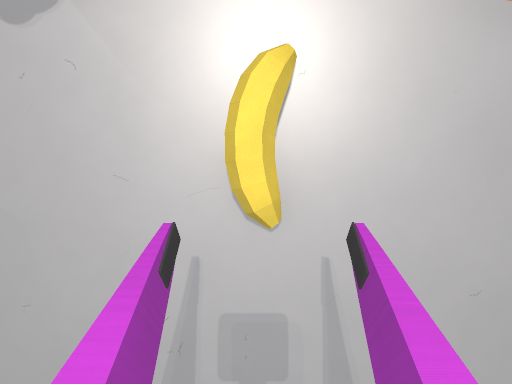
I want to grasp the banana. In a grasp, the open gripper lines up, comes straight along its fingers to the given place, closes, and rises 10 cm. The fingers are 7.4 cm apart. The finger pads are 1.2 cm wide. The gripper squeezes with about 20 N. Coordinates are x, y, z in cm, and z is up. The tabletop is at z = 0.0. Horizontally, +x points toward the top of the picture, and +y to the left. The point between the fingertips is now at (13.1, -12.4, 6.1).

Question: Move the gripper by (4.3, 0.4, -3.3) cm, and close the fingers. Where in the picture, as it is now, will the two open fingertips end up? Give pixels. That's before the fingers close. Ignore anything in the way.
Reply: (187, 138) and (323, 138)

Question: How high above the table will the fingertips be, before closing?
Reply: 2.7 cm

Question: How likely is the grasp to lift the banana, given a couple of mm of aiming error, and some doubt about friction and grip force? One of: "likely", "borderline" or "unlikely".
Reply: borderline

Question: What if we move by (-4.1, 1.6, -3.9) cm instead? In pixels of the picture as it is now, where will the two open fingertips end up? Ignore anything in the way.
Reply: (173, 284) and (299, 285)

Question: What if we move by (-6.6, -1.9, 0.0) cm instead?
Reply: (223, 376) and (388, 378)

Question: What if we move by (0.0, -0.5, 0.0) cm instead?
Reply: (188, 230) and (359, 230)
